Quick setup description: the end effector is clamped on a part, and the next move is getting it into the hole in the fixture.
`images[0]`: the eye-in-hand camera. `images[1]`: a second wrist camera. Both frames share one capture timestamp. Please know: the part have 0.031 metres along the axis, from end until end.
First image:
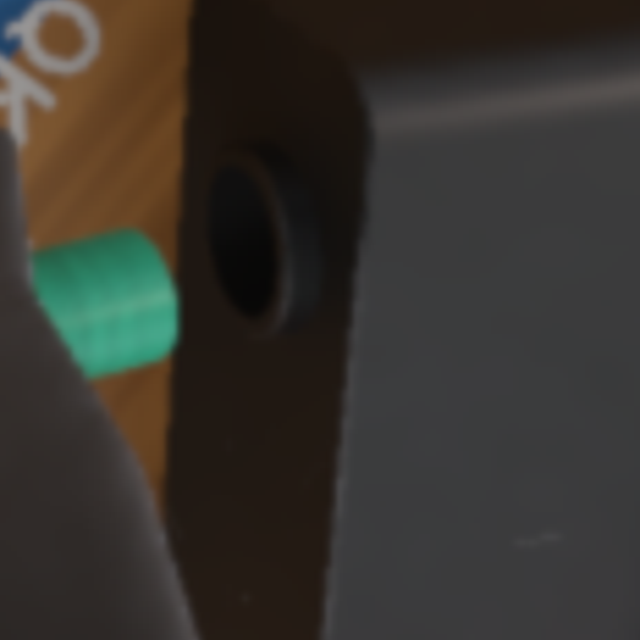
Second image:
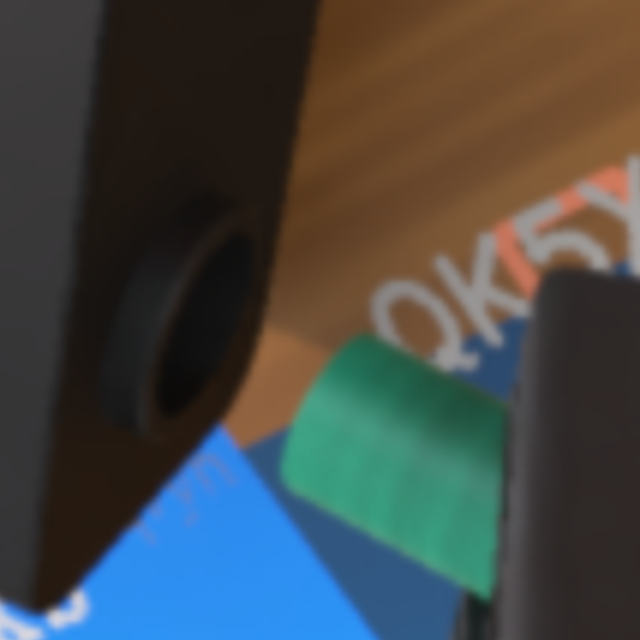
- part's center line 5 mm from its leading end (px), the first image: (84, 308)
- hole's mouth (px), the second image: (207, 324)
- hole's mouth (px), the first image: (240, 241)
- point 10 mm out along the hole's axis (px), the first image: (127, 260)
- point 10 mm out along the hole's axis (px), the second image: (349, 381)

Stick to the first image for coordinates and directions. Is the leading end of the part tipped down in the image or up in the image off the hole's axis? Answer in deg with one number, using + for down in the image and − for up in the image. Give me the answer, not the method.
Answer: -4

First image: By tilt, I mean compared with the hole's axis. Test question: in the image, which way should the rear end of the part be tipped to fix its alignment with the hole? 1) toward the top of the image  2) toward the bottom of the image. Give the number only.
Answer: 1
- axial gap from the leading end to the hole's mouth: 11 mm

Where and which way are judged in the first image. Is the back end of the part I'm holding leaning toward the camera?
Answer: Yes.
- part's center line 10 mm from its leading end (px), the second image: (472, 485)

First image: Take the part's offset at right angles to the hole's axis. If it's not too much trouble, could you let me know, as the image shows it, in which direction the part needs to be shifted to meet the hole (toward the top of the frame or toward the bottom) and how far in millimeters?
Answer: Toward the top of the frame, 3 mm

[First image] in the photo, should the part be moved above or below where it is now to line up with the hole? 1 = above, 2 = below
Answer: 1
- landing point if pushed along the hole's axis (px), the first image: (263, 273)

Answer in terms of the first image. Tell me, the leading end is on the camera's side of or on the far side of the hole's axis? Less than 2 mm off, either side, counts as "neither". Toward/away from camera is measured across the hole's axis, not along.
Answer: camera's side

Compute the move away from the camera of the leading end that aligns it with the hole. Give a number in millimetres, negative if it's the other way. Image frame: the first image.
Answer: 3
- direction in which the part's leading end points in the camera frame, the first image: [0.89, -0.17, 0.42]
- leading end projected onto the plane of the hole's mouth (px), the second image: (177, 347)
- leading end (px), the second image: (333, 411)
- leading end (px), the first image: (139, 294)
